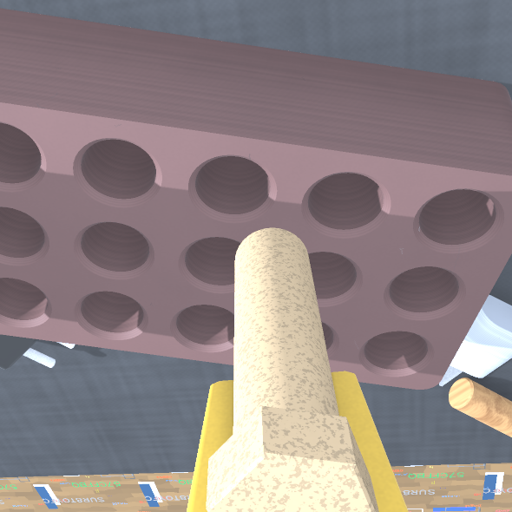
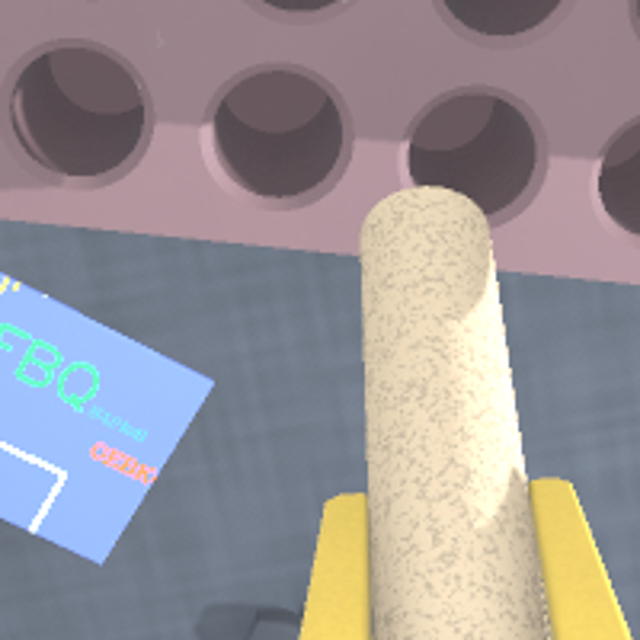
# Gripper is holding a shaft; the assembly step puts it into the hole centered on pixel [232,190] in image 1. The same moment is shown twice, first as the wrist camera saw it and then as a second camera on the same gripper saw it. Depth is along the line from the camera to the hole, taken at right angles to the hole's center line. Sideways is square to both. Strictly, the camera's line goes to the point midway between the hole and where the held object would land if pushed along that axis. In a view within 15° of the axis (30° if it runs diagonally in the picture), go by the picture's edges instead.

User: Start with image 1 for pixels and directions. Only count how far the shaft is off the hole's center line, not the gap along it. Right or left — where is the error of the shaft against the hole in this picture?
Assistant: Right
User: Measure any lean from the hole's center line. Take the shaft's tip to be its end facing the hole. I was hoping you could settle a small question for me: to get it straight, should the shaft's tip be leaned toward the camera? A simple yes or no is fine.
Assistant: Yes
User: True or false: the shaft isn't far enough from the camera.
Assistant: True
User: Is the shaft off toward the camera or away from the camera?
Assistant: toward the camera
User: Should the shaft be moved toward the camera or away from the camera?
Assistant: away from the camera
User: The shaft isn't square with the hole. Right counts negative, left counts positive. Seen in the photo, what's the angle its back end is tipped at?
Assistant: -2°
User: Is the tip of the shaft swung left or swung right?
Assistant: It's swung left.
